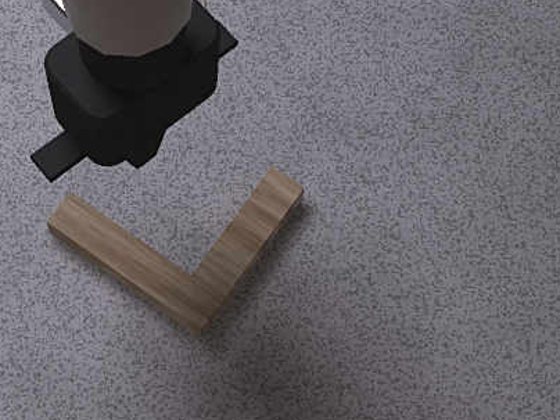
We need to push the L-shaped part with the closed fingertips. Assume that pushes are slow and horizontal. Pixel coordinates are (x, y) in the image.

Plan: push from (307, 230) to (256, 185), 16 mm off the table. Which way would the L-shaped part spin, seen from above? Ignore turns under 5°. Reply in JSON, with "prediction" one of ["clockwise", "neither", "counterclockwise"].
{"prediction": "counterclockwise"}
